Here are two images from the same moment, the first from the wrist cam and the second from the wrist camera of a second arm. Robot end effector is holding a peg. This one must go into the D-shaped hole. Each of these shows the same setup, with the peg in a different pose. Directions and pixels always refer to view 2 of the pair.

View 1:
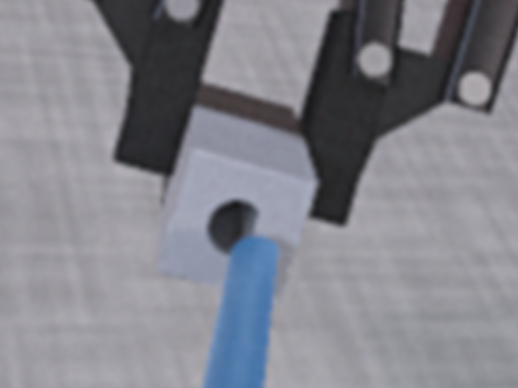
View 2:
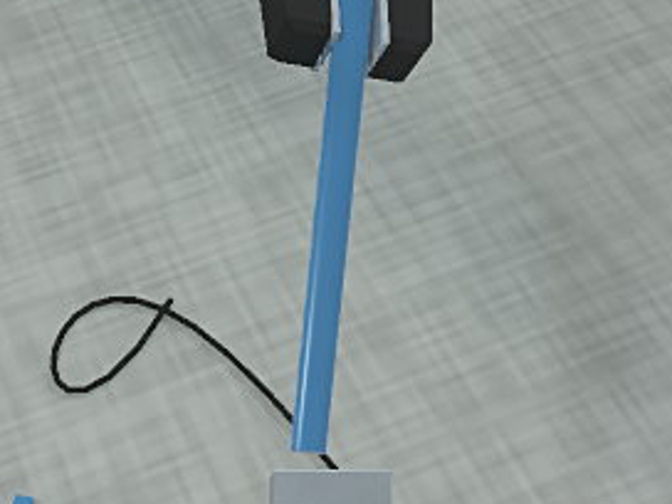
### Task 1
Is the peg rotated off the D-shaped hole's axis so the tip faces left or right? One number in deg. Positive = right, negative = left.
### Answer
-5

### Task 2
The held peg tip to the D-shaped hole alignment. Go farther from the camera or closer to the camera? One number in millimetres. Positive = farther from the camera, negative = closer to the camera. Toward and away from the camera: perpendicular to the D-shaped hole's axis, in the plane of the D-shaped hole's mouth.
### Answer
-2
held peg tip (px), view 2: (303, 451)

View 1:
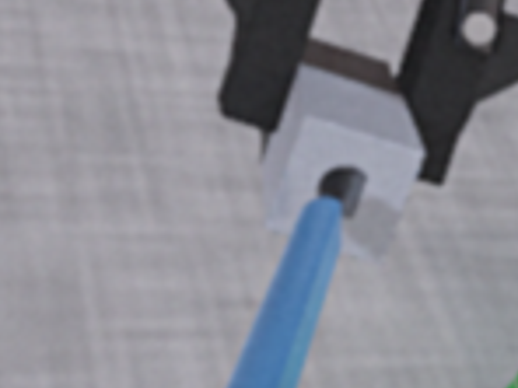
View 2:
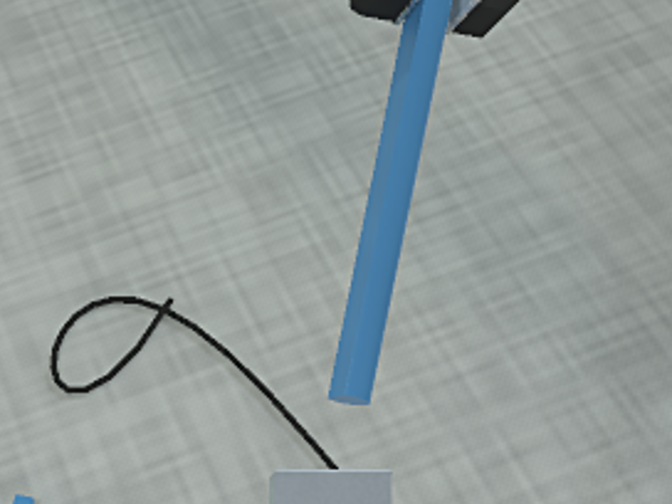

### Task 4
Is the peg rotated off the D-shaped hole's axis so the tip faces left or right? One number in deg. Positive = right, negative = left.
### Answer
-11

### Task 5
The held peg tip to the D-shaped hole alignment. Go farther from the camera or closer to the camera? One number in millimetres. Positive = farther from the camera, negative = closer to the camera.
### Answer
-1
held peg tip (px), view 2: (347, 399)

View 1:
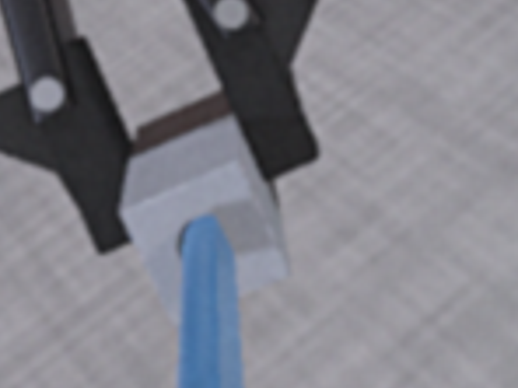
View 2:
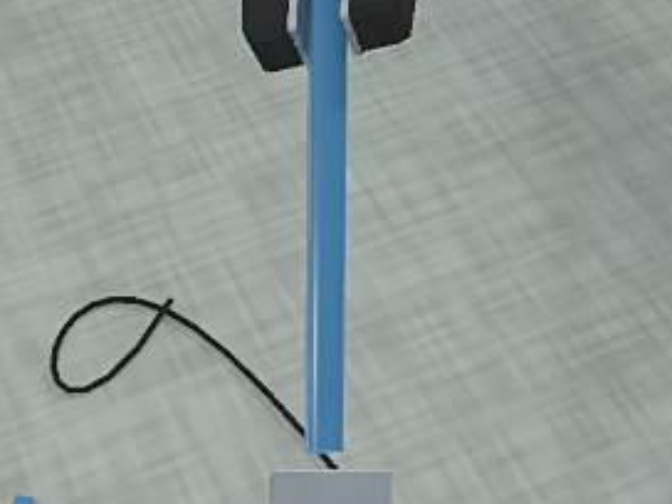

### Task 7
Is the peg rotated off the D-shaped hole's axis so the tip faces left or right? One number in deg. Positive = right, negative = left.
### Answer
0

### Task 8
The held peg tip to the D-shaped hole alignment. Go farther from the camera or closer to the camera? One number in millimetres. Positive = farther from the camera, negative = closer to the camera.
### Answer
1
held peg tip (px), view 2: (320, 451)
